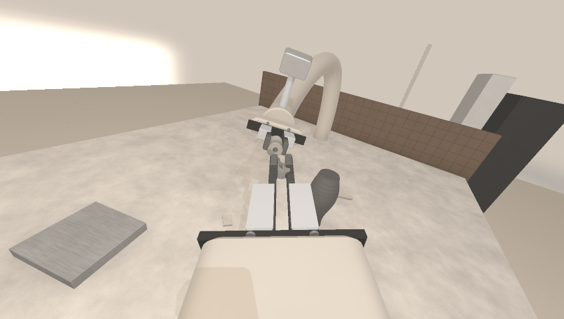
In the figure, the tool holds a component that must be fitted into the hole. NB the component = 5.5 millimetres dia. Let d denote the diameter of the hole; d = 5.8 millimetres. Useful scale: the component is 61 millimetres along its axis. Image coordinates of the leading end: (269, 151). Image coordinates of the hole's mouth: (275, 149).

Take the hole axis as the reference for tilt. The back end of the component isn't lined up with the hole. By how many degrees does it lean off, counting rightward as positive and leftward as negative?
+17°

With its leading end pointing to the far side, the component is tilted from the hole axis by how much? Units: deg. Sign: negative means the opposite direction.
+3

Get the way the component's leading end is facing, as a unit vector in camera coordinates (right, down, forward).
[-0.30, -0.29, 0.91]

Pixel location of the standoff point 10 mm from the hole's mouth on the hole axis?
(275, 152)

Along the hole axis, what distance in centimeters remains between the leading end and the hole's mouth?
Can't tell exactly from this far: roughly 0 to 1.5 cm. A closer look would settle it.

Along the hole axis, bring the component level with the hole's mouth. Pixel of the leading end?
(269, 149)
